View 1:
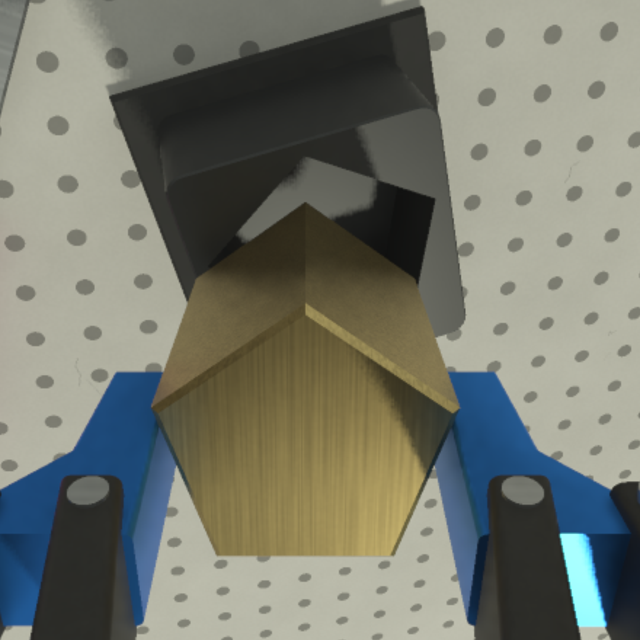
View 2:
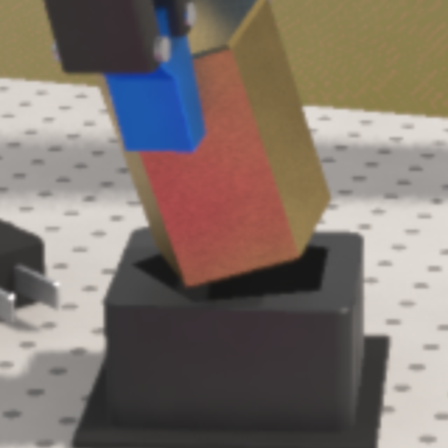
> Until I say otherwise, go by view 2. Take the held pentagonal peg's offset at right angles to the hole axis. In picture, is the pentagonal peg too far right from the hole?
Yes
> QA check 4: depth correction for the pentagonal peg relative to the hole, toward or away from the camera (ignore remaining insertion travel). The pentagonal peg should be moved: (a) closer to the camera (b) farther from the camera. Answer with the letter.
b
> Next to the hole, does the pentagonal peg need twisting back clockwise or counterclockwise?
counterclockwise
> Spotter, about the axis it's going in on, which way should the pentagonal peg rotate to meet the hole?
Counterclockwise
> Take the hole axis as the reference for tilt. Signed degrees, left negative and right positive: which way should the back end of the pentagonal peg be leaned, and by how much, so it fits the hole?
+16°
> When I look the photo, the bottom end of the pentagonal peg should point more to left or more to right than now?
left
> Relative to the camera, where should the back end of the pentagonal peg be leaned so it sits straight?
Away from the camera
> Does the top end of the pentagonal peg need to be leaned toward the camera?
No
